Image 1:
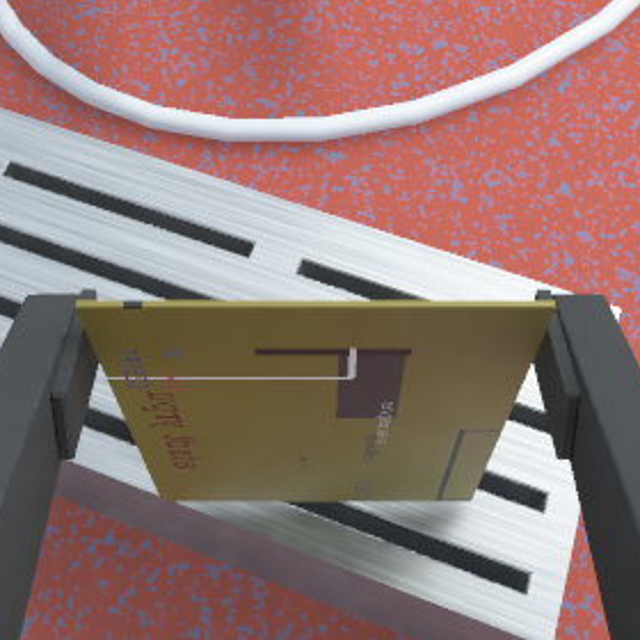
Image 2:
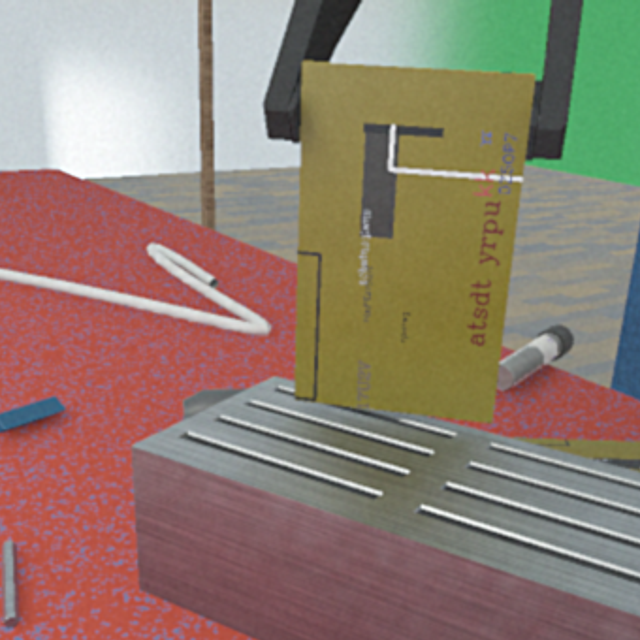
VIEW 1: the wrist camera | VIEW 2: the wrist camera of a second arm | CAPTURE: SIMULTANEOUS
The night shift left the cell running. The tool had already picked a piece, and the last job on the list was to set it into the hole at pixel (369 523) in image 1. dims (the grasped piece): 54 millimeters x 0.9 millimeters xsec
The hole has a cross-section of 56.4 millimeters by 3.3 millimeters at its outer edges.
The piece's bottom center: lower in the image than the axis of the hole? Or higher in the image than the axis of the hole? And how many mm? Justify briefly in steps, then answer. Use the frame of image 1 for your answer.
Bottom at (316, 498), hole at (369, 523)
Gap along the axis ≈ 2.4 mm
Pushed straight in, it lands at (316, 502)
Its miss has a component of 21.3 px up in the image
Scale that way ≈ 6.08 px/mm
Offset = 21.3 / 6.08 = 3.5 mm
Answer: Higher, 3.5 mm
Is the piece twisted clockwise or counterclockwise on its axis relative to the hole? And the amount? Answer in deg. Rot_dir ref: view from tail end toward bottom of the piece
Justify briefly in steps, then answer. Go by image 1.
Across its bottom, its midline runs from (169, 498) to (462, 498)
Matched to the hole, that would run from (182, 447) to (458, 552)
So it's rolled about 20° counterclockwise
Answer: Counterclockwise, 20°
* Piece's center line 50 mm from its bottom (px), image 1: (316, 406)
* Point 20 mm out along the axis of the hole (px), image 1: (374, 494)
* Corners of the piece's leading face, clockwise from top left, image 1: (170, 496), (462, 496), (463, 501), (169, 501)
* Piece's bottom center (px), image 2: (391, 411)
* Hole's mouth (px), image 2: (359, 411)
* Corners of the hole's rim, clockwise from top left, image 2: (272, 389), (279, 386), (455, 434), (450, 438)
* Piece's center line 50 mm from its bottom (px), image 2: (405, 225)
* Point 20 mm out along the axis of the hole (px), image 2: (363, 342)
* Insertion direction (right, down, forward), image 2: [-0.05, 0.91, 0.42]
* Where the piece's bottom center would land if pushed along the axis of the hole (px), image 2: (391, 419)
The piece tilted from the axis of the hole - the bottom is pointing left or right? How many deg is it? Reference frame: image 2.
0°
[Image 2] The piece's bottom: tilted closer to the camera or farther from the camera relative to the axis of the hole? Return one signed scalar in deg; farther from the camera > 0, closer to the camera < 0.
0
